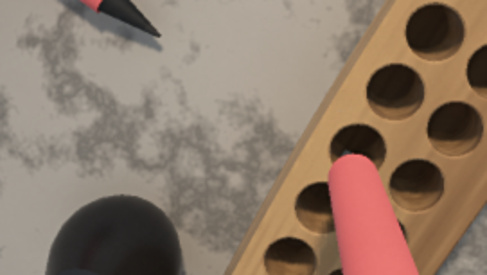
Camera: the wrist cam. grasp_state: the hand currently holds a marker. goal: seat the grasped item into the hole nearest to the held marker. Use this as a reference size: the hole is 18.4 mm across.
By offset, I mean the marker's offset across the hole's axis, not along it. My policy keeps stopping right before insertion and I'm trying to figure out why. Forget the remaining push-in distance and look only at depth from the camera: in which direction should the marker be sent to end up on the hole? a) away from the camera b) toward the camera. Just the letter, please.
a
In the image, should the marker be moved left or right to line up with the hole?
Right
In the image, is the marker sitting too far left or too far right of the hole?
Left
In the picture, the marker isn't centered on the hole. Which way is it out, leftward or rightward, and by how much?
Leftward, 4 mm
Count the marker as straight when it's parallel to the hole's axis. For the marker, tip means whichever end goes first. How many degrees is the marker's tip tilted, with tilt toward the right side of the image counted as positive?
-5°
